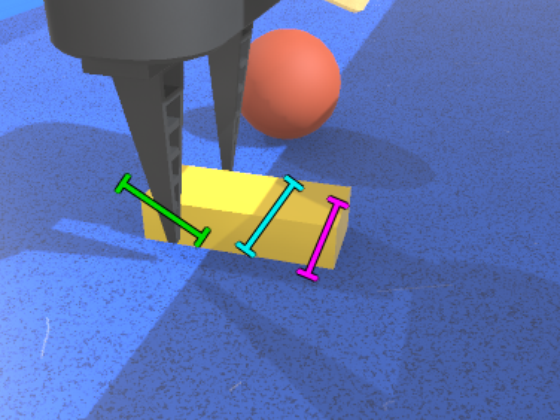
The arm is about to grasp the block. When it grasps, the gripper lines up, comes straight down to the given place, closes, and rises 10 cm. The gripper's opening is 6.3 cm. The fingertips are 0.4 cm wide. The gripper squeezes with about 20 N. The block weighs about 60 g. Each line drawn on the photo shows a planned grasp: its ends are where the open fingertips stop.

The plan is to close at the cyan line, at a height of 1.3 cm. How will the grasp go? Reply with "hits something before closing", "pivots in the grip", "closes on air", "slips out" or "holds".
holds
